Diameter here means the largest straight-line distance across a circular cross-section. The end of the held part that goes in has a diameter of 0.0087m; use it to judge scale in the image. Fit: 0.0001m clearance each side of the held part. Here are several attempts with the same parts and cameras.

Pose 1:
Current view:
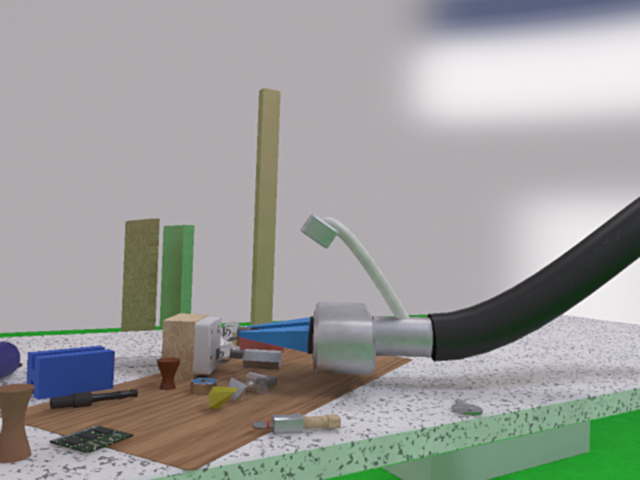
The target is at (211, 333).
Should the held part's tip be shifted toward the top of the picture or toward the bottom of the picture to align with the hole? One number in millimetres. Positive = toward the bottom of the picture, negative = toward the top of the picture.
+3.0
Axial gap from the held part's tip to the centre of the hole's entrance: 6.8 mm

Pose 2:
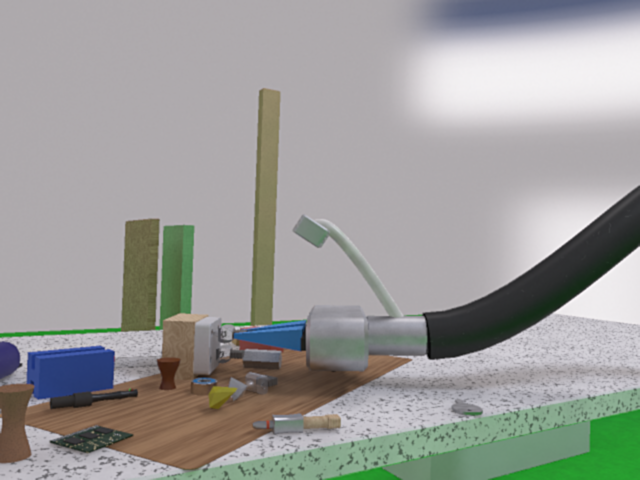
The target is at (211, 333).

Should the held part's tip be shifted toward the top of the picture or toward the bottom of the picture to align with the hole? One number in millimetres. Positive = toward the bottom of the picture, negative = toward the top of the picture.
+0.3
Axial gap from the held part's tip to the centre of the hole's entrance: 1.0 mm

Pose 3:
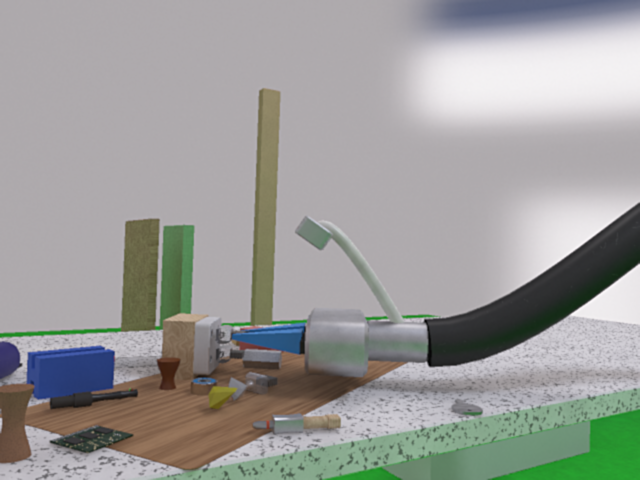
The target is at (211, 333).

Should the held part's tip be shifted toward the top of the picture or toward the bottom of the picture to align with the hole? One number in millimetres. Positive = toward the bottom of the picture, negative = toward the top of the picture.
-0.6
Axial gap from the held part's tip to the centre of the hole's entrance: 0.6 mm

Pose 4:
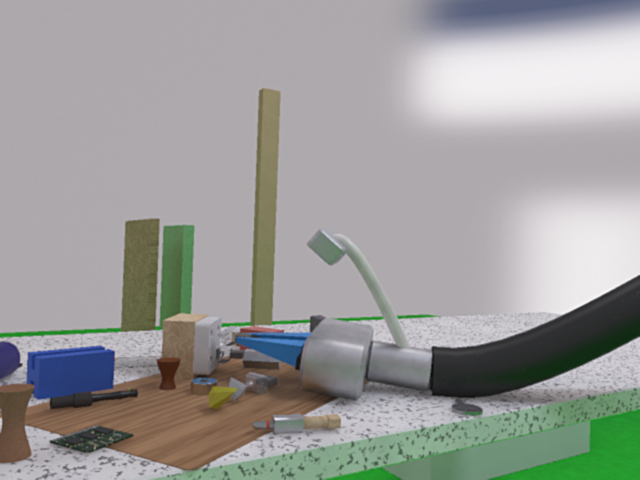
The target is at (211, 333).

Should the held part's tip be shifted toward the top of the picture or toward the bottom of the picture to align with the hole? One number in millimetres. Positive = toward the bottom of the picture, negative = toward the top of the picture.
+0.1
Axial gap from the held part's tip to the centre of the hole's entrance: 6.3 mm

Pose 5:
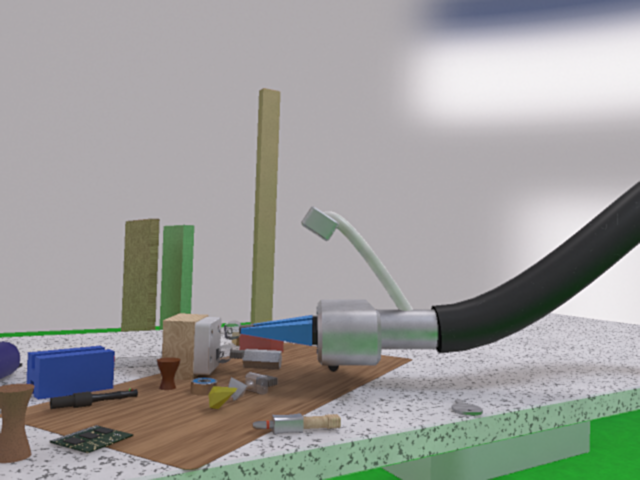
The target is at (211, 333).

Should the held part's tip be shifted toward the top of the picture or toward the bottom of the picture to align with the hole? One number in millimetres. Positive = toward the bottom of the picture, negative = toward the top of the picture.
+2.9
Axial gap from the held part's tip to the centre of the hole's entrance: 10.8 mm

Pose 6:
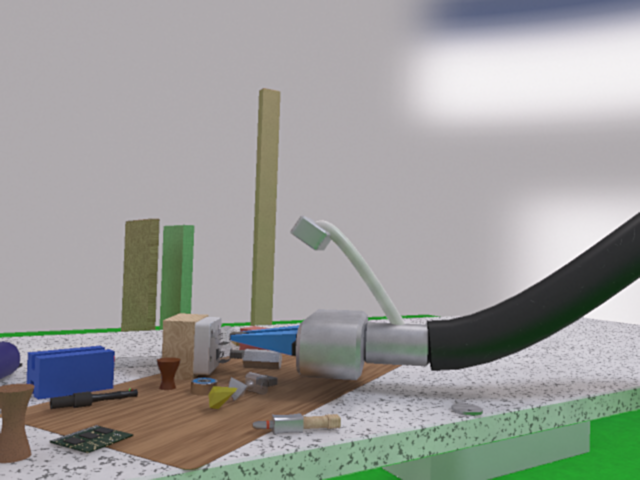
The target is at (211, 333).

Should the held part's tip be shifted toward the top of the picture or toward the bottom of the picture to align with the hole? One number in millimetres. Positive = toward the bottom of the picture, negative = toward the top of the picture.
-1.6
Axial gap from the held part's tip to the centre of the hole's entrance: 0.4 mm

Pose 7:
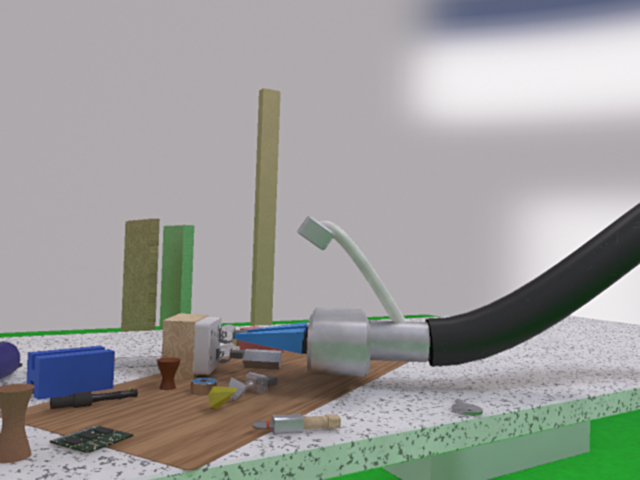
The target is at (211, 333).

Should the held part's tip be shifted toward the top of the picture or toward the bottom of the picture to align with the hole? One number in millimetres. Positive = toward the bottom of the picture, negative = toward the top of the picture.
0.0
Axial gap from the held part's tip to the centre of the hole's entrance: 2.8 mm

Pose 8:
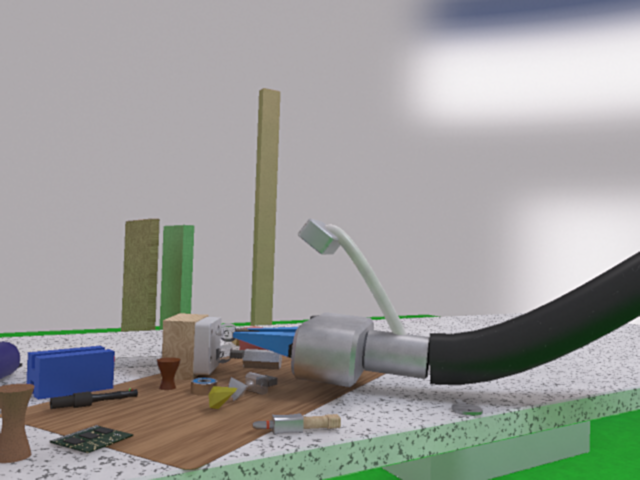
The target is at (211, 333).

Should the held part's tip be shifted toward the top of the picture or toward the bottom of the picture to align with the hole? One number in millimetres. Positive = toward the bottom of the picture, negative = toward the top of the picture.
+1.5
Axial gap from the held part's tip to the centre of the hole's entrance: 3.7 mm
